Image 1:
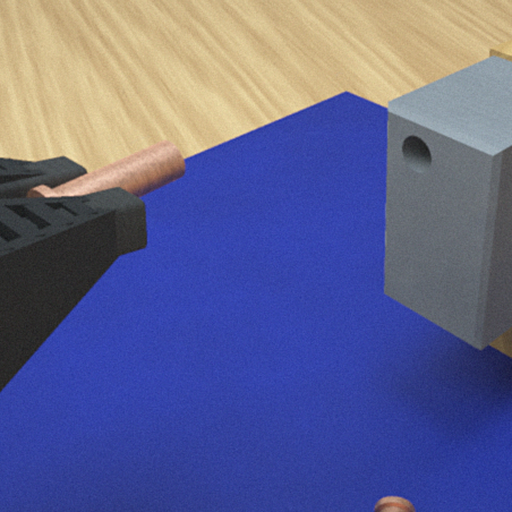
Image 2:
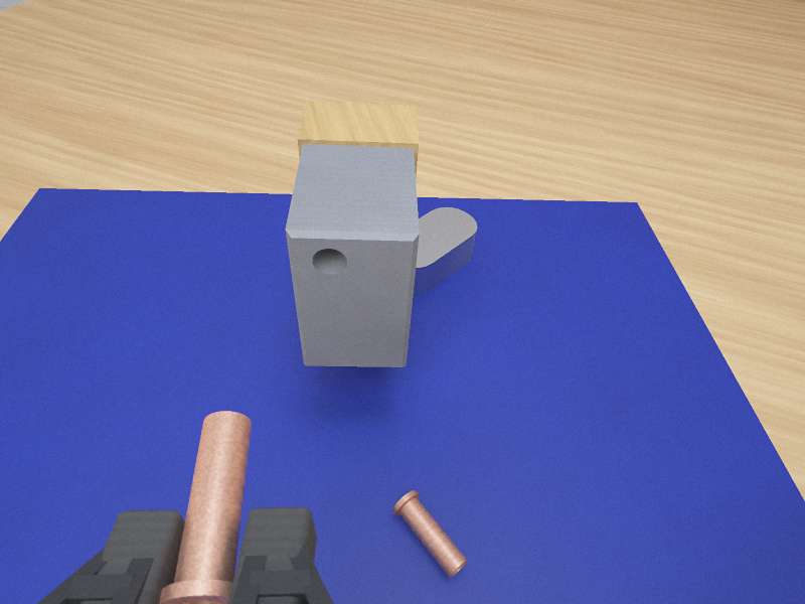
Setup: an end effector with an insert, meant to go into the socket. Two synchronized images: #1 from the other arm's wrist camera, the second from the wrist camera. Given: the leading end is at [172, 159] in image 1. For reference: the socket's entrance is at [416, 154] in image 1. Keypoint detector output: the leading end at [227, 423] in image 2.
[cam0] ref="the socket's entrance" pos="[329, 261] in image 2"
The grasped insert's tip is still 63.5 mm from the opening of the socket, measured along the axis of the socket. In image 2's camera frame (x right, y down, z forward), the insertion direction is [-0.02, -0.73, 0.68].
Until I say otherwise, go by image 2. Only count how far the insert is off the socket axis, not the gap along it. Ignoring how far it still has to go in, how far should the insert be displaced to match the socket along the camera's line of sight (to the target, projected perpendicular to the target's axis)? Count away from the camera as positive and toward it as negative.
+14.9 mm
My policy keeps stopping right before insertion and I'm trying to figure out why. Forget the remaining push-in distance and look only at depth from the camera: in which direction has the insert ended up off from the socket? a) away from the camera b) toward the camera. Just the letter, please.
b
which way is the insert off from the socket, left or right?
left
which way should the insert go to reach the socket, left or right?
right
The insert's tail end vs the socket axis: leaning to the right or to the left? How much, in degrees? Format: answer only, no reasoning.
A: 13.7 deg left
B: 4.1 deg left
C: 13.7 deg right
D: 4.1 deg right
D
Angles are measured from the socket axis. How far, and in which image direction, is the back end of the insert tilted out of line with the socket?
4.1° to the right
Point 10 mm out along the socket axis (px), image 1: [390, 167]
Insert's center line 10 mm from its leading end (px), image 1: [132, 177]
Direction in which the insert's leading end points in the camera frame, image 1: [0.63, -0.45, 0.64]
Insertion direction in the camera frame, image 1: [0.68, -0.42, 0.60]
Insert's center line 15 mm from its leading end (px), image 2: [215, 504]
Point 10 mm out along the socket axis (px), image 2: [327, 286]
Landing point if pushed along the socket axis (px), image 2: [276, 210]
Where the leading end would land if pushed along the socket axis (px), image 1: [380, 74]
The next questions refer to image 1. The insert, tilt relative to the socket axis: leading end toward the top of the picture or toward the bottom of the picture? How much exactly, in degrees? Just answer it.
2.5 deg up
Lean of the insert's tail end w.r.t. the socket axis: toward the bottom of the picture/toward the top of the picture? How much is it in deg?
2.5 deg down
